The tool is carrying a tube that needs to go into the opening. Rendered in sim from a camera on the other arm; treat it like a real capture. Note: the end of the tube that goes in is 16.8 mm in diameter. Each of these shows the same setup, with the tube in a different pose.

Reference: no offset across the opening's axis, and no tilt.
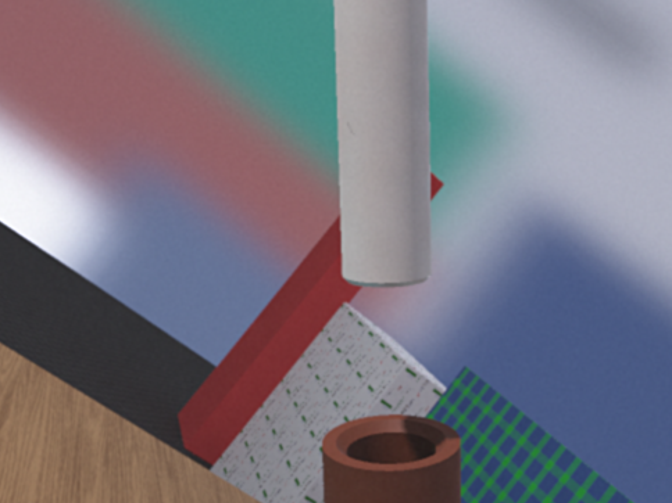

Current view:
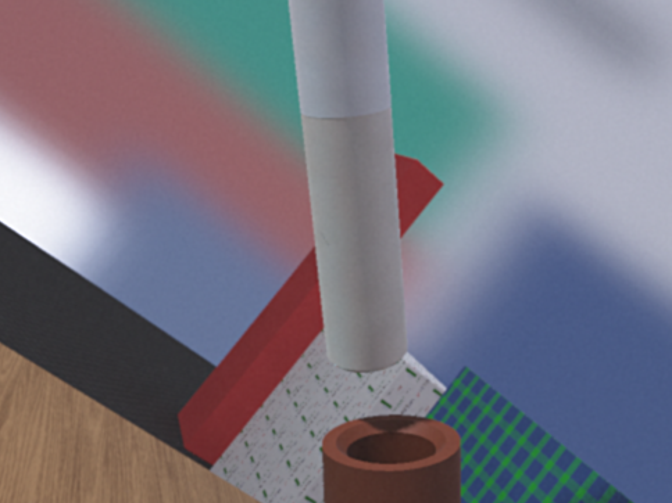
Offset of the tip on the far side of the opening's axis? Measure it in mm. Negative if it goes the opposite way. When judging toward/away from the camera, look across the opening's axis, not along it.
13.4
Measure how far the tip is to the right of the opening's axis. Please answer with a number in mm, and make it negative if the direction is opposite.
-4.3
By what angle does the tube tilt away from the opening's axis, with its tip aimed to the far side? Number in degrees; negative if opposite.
12.1
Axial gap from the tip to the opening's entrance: 13.3 mm

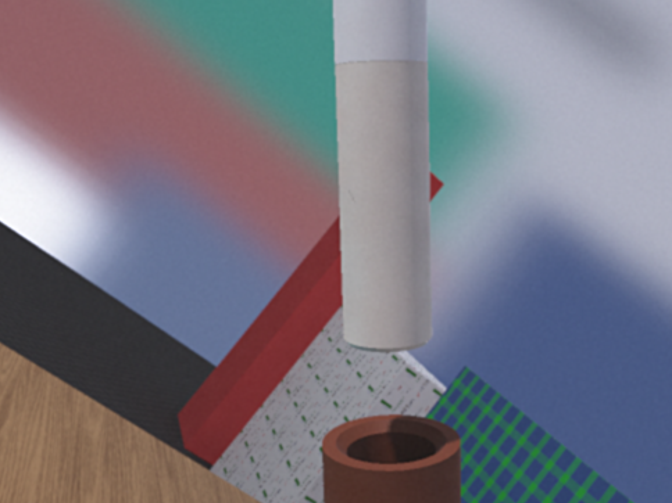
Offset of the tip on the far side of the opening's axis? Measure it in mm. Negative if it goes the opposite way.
-0.1
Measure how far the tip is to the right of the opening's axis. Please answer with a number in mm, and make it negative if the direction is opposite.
-0.1
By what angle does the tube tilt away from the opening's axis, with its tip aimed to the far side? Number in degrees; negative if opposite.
0.0
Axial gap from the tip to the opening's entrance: 19.9 mm

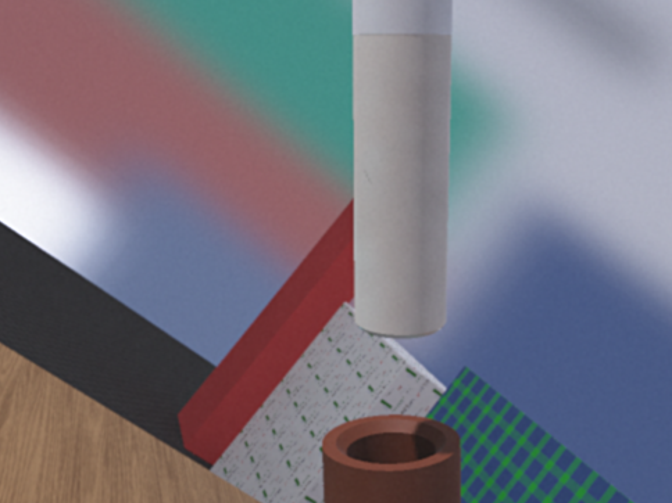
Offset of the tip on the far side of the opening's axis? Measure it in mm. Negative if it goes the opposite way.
-4.4
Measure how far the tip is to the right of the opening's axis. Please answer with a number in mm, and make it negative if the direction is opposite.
2.2
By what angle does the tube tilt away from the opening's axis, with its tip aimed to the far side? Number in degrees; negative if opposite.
4.6
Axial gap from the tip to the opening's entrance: 24.2 mm

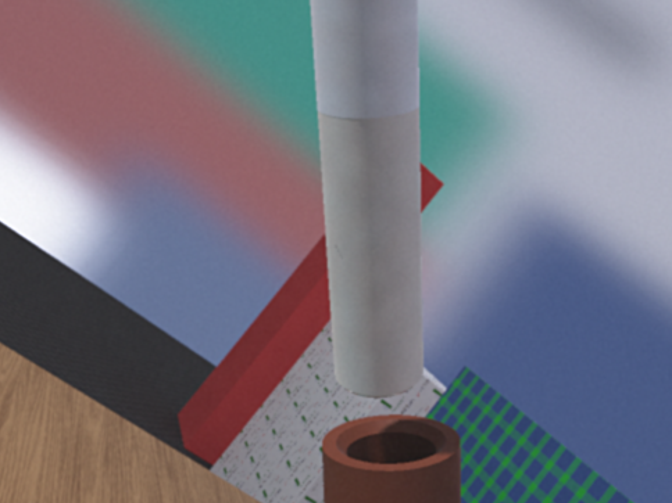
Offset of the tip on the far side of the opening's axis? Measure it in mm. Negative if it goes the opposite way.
-1.4
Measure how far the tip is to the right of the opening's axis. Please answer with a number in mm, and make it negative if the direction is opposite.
-2.0
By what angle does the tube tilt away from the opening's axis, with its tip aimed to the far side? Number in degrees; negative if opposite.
14.1
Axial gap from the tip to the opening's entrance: 13.6 mm

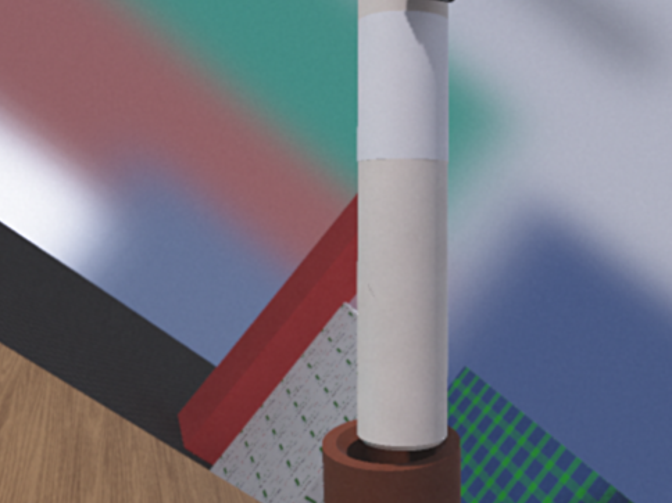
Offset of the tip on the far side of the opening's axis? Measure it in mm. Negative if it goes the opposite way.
-4.6
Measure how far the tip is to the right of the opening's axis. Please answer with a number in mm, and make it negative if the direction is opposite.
2.2
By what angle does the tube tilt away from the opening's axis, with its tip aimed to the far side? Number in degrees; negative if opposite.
-6.6
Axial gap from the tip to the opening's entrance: 2.3 mm

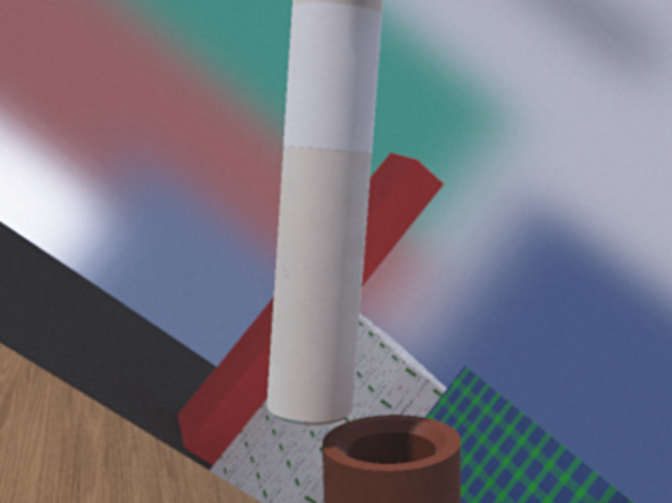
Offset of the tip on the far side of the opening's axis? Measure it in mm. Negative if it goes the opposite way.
4.5
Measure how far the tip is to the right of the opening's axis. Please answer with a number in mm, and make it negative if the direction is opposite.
-15.7
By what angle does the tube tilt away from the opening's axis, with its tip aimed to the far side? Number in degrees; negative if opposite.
-2.1
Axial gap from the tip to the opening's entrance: 4.7 mm
